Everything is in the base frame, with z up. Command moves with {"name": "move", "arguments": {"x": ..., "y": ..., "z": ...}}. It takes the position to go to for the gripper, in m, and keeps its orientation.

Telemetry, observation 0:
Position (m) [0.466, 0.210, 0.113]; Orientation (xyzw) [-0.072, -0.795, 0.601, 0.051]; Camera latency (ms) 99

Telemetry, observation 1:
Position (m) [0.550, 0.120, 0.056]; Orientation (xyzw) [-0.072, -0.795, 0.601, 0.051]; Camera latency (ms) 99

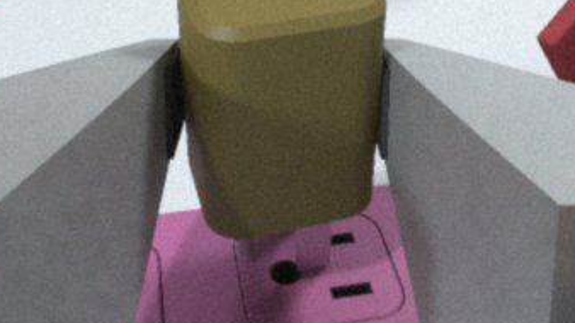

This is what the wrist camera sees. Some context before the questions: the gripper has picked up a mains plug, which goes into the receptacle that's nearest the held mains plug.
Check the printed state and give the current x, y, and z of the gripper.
[0.550, 0.120, 0.056]
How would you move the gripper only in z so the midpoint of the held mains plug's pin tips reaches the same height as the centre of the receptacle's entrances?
{"name": "move", "arguments": {"x": 0.550, "y": 0.120, "z": 0.056}}
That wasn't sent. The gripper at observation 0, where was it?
[0.466, 0.210, 0.113]
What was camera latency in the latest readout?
99 ms
